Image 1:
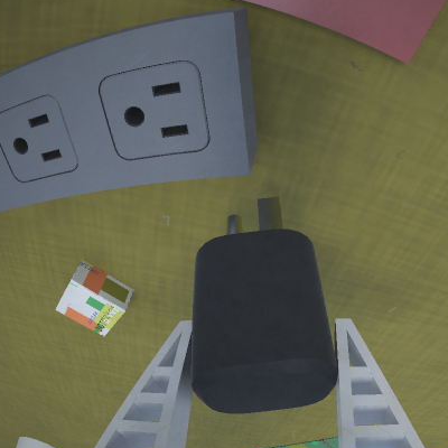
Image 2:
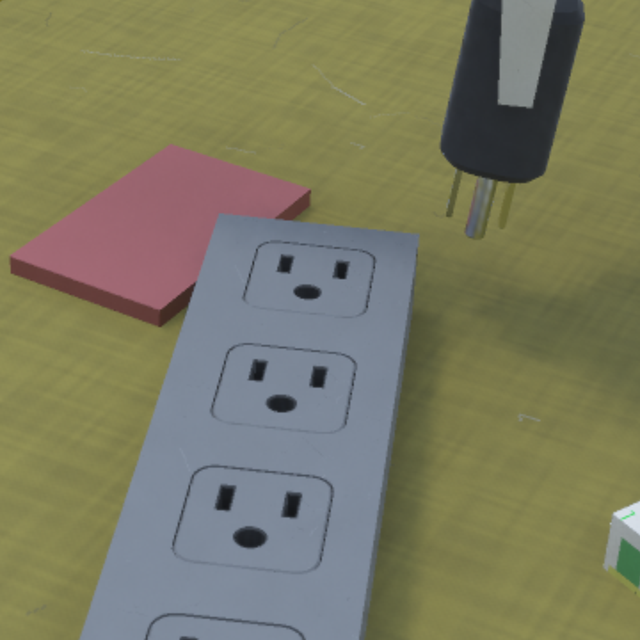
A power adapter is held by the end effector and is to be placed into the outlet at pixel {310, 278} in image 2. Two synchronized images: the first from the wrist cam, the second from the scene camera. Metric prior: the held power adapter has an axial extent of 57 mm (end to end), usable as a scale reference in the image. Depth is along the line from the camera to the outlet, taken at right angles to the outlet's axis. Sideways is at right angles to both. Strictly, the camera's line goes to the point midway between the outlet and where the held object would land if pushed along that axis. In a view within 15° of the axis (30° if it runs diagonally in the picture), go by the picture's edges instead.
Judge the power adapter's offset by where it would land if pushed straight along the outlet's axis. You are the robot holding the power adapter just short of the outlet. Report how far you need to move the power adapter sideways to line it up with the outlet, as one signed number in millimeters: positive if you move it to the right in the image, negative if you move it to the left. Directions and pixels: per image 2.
-36.4 mm

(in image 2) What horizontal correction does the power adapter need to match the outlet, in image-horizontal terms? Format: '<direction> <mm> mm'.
left 36.4 mm

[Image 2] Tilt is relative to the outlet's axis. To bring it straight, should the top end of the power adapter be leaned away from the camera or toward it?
Lean it 7.5 degrees toward the camera.

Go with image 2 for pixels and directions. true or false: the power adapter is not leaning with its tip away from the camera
true

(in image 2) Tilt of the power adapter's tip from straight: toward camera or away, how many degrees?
Toward, 7.5°

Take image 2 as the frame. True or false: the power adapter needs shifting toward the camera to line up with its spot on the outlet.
True

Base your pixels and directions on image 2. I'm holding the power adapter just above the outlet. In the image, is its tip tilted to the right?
No

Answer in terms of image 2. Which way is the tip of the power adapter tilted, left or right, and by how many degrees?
Left, 7.3 degrees

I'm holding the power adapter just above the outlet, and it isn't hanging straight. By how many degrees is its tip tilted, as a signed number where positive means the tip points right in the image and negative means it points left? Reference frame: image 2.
-7.3°
